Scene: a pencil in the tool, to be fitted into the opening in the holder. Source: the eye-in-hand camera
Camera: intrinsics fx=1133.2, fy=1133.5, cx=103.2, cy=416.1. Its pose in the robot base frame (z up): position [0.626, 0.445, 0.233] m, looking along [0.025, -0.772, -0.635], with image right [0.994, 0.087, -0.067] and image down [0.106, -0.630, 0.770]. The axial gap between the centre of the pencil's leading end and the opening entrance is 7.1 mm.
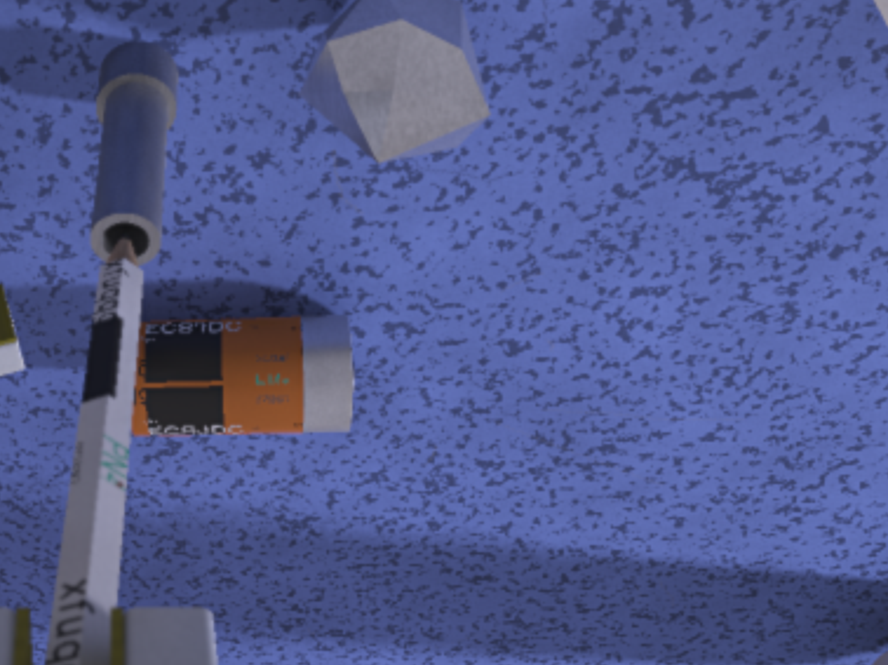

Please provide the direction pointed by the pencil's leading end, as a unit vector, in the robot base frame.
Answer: [0.02, -0.20, -0.98]
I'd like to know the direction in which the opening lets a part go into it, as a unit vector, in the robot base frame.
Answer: [0.00, 0.00, -1.00]
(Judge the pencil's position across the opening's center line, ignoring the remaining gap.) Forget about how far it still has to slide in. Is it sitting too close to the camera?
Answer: Yes
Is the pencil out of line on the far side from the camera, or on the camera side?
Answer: On the camera side, 8.0 mm.
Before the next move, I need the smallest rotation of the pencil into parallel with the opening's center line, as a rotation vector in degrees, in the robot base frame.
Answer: [12, 1, 0]
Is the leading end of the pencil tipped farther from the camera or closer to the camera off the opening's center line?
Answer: farther
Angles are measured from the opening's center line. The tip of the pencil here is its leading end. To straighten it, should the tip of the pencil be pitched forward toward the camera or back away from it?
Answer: The tip should be pitched forward toward the camera.
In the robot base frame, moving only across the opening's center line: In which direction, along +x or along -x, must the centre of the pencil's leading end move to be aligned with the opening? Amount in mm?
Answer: 0.4 mm +x
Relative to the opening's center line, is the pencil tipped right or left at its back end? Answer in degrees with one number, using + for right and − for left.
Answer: -1
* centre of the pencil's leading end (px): (125, 234)
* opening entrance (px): (125, 241)
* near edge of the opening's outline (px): (127, 222)
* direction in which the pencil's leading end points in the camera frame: [0.07, -0.62, 0.78]
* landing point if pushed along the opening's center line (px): (127, 210)
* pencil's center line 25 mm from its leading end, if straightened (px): (117, 327)
